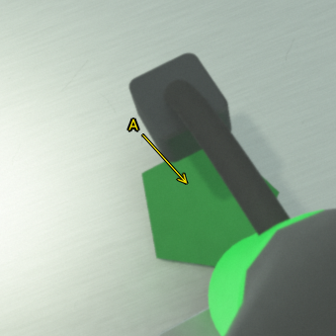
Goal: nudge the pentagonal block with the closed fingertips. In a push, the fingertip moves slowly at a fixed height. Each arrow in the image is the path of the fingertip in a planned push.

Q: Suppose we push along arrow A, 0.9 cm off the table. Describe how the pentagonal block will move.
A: It slides along with almost no turn.
